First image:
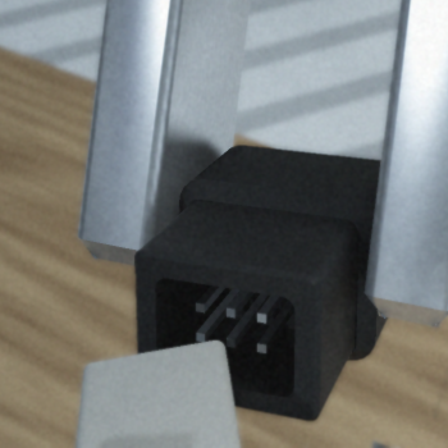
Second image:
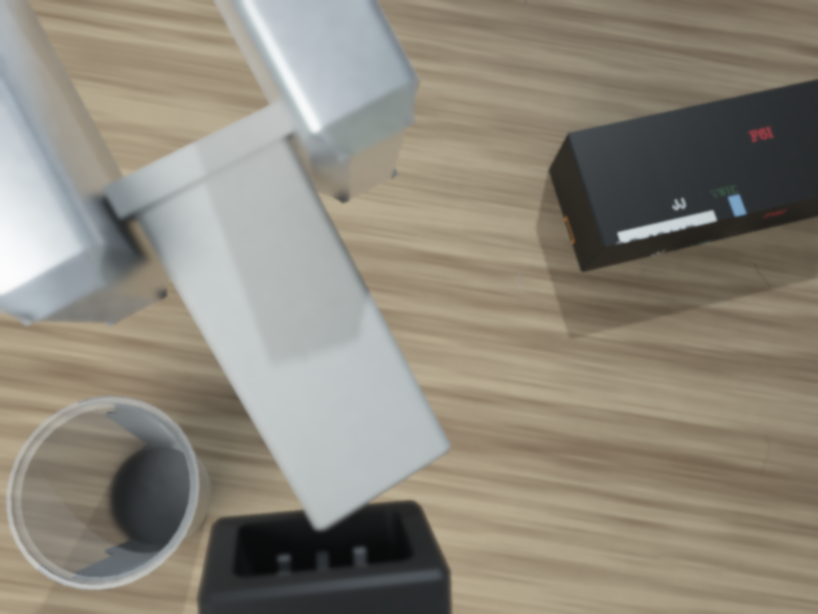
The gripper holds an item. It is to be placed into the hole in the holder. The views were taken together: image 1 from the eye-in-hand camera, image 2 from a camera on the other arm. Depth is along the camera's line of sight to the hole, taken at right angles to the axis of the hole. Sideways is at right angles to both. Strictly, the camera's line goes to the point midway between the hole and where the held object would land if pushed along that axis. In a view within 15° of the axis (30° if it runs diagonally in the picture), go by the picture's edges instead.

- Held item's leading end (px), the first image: [161, 393]
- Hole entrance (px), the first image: [223, 337]
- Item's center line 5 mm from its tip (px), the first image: [162, 434]
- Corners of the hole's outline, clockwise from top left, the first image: [154, 276], [295, 298], [294, 399], [157, 372]
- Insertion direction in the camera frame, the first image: [0.33, -0.22, 0.92]
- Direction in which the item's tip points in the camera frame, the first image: [-0.11, -0.25, 0.96]
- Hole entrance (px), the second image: [322, 540]
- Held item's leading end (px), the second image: [375, 477]
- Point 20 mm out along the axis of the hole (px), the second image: [306, 230]
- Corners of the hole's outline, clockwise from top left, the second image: [237, 523], [397, 509], [416, 560], [230, 579]
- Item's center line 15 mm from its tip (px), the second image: [271, 289]
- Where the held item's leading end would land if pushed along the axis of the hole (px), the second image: [376, 510]
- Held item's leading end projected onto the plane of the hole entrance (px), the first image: [174, 376]
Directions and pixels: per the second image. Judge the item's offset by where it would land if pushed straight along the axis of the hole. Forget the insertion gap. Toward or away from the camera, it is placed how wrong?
Too far away from the camera
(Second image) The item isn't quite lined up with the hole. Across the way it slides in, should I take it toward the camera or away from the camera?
toward
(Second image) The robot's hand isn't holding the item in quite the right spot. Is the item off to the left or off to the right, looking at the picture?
It's off to the right.
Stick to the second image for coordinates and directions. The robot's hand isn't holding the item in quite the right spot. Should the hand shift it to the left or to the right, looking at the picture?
It should shift it to the left.
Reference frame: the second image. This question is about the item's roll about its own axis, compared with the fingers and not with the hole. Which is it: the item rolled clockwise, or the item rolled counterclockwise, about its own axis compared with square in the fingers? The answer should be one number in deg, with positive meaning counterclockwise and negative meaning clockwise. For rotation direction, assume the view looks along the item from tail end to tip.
8
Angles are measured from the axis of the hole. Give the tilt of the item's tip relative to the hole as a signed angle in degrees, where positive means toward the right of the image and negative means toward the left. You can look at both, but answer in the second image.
+25°
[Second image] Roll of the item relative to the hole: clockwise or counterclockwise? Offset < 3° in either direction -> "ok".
Counterclockwise
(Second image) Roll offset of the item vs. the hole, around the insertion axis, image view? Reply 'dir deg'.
ccw 8
